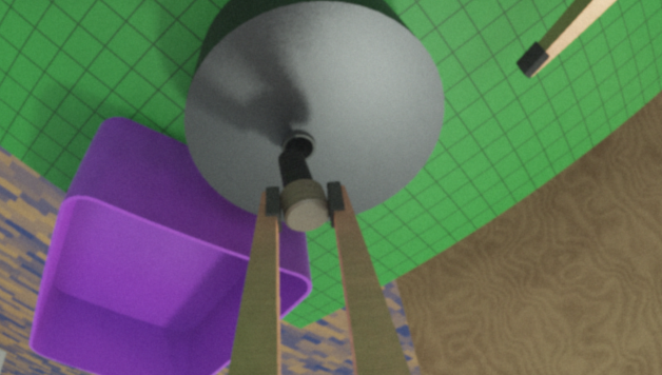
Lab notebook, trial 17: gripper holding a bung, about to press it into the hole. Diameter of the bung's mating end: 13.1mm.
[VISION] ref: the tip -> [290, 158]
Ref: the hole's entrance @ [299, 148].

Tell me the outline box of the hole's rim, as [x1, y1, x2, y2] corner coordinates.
[284, 136, 313, 160]
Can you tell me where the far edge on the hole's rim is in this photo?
[300, 159]
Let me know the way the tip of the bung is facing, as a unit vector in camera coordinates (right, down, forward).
[-0.18, -0.61, 0.77]
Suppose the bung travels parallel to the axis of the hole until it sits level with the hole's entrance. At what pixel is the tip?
[289, 147]
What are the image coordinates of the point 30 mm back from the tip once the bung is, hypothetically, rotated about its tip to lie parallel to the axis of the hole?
[295, 205]
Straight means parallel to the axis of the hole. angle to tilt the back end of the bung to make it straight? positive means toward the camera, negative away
+3°
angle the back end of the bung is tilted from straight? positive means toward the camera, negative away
-3°
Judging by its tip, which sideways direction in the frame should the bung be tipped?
Right
